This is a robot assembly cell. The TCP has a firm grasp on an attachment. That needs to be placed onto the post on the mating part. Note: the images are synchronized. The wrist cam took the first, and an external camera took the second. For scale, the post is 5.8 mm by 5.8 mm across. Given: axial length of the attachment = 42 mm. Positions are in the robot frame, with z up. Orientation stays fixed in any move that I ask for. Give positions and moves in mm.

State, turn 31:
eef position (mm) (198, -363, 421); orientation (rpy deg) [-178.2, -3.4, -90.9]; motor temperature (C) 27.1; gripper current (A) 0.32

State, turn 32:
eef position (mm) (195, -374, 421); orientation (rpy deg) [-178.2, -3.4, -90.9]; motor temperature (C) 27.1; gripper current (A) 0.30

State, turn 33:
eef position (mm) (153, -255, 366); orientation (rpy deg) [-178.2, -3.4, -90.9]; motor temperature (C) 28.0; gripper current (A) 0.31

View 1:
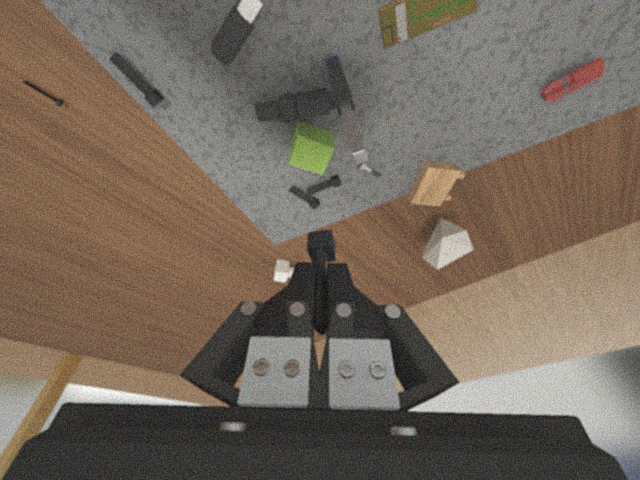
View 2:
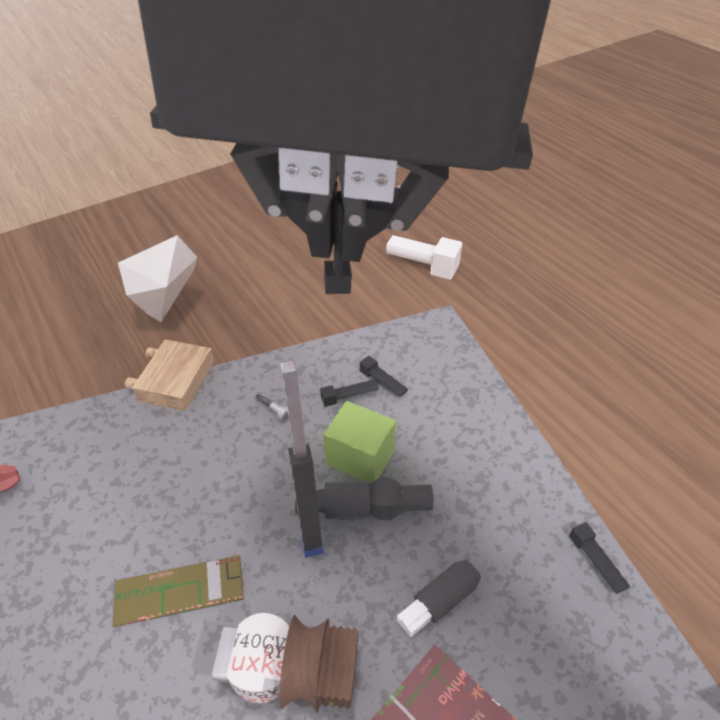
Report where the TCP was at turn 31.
(198, -363, 421)
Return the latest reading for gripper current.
0.31 A
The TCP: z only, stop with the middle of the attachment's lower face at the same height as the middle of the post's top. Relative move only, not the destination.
(0, 0, -22)
